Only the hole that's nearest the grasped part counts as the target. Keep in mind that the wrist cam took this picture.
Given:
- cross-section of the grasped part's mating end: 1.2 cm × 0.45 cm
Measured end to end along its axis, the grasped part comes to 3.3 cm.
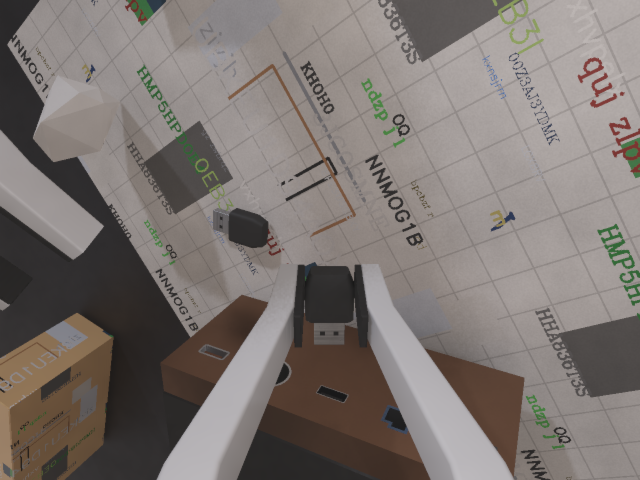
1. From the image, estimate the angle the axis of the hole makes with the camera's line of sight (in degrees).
47°

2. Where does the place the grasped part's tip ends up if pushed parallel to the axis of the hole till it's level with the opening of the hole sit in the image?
(326,389)

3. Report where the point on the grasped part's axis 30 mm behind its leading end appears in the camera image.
(329,276)

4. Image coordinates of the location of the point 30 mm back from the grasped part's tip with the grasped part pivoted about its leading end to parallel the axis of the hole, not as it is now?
(332,275)

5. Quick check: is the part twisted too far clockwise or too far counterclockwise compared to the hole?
counterclockwise

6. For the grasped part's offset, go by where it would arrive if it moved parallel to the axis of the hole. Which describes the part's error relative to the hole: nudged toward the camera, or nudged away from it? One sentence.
It's nudged away from the camera.

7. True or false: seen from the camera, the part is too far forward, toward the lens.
False

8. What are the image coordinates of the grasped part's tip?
(329,341)

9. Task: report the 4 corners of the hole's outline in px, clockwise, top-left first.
(321,385), (348,395), (343,402), (316,392)

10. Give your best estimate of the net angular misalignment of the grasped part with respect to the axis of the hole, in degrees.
2°
